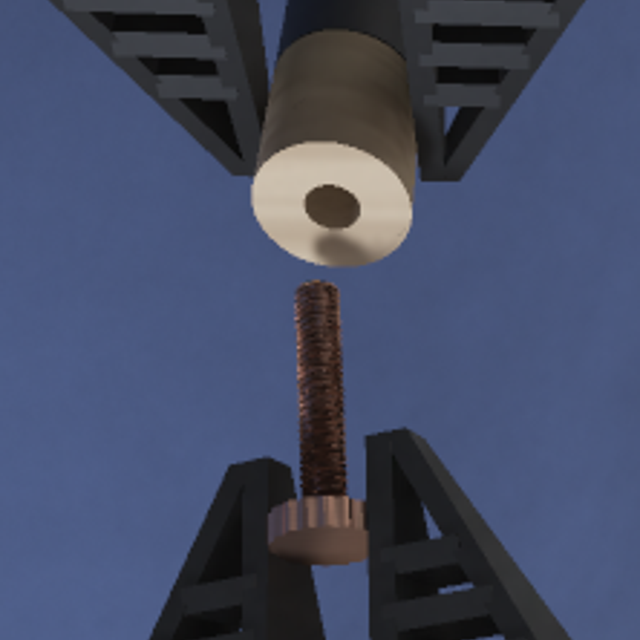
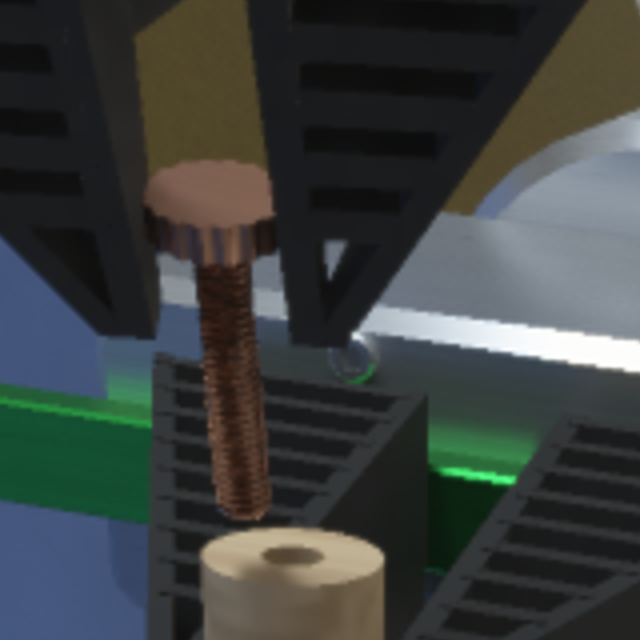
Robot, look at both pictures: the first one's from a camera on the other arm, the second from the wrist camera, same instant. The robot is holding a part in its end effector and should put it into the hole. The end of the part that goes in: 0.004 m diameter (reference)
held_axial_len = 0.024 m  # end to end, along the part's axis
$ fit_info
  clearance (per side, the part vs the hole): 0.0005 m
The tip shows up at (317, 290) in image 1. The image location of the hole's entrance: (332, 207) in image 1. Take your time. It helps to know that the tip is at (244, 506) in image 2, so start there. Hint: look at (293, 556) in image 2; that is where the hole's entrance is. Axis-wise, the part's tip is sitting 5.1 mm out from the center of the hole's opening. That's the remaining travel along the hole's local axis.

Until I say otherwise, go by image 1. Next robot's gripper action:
Swing the part's rear end 8° left and 16° towards the camera, pivoting on its tip. Move the part 5.4 mm towards the camera. Then slide it straight in.
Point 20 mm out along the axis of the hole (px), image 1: (310, 369)
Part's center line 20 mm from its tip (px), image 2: (221, 256)
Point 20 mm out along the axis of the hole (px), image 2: (289, 292)
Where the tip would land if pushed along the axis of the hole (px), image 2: (245, 572)
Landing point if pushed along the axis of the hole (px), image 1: (322, 252)
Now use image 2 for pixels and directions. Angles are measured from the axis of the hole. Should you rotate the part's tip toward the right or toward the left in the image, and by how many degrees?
Toward the left, 3°
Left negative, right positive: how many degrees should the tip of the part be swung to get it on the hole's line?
-3°
